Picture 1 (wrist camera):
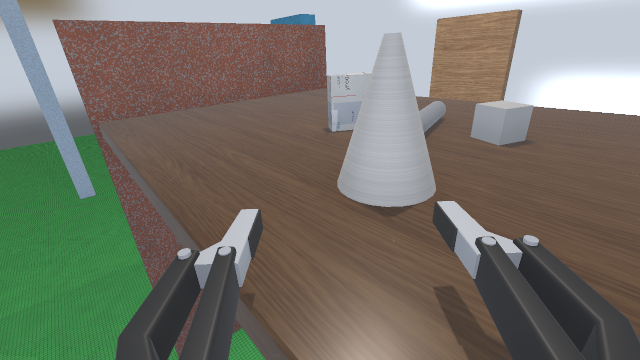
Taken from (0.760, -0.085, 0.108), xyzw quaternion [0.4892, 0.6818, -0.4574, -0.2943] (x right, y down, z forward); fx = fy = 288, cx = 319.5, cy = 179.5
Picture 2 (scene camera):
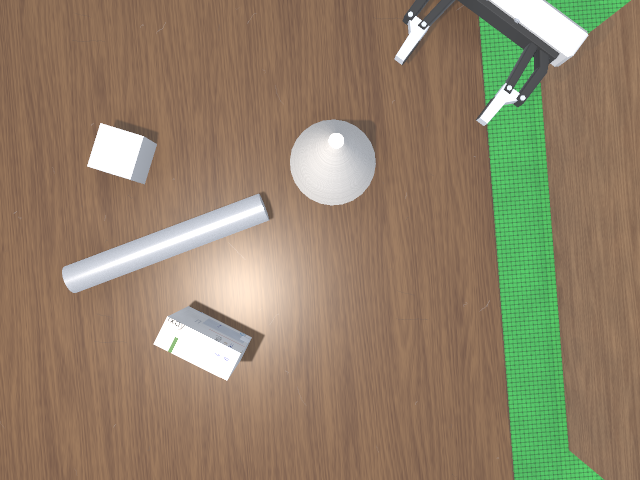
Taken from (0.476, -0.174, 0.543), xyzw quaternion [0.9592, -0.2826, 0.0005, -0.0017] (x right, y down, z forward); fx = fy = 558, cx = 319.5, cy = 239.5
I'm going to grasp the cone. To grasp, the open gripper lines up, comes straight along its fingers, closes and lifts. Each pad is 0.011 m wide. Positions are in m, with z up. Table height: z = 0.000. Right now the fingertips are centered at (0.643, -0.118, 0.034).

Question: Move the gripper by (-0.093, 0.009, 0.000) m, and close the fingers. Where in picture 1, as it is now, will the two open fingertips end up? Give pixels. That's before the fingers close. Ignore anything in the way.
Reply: (336, 157) and (448, 152)

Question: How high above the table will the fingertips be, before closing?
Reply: 0.034 m

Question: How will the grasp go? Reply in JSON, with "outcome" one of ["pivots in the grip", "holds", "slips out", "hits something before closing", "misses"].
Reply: {"outcome": "slips out"}

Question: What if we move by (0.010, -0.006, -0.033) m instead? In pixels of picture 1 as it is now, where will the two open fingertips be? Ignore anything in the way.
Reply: (249, 281) and (412, 275)

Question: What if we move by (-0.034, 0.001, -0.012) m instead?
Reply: (294, 207) and (433, 201)

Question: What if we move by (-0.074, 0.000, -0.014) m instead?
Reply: (317, 182) and (432, 177)

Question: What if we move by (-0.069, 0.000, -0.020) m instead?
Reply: (314, 193) and (431, 188)
